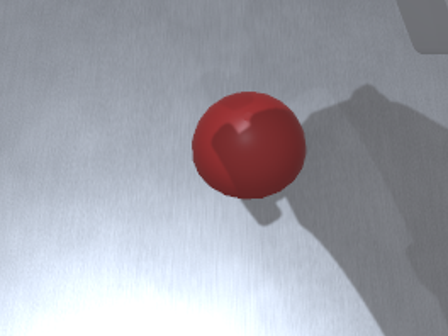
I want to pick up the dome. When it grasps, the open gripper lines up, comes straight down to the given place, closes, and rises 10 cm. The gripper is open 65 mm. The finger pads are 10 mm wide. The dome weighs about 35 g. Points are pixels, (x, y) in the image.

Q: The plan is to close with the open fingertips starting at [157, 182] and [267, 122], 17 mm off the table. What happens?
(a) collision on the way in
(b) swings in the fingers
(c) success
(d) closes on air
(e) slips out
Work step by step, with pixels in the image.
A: Way in: a finger hits the dome at [267, 109].
Answer: a
